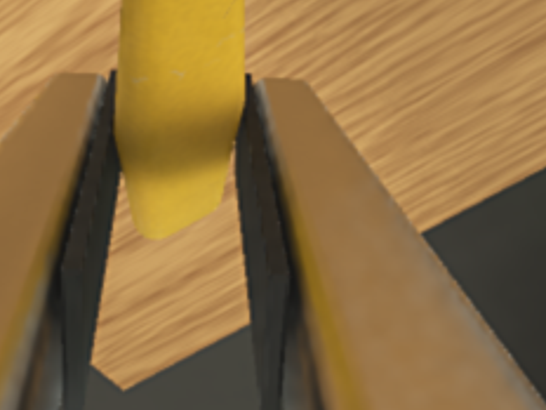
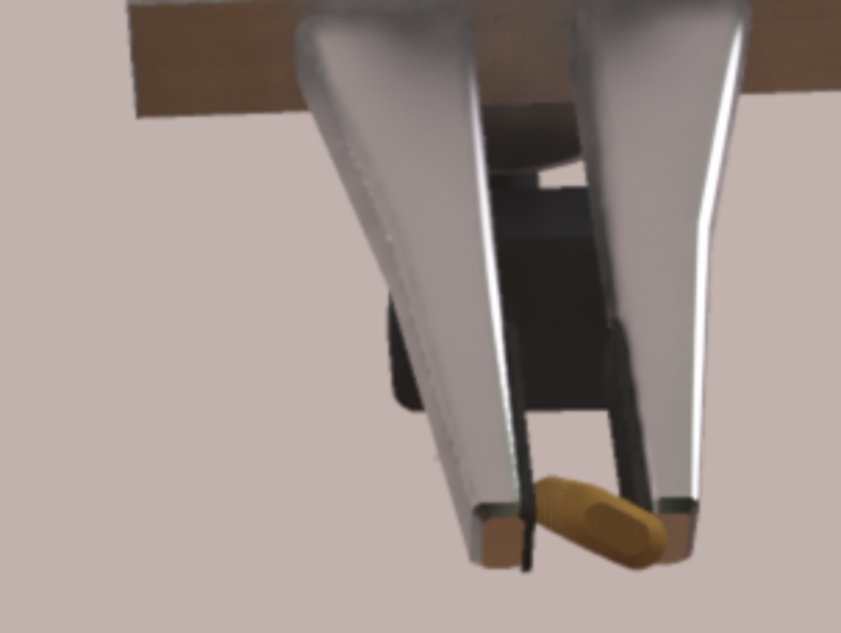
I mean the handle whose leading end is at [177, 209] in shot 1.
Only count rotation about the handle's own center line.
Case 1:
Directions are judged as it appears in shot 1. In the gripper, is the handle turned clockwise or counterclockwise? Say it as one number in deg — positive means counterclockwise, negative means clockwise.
29.6
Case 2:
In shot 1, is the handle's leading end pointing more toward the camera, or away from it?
away
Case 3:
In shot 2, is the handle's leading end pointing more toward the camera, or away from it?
toward
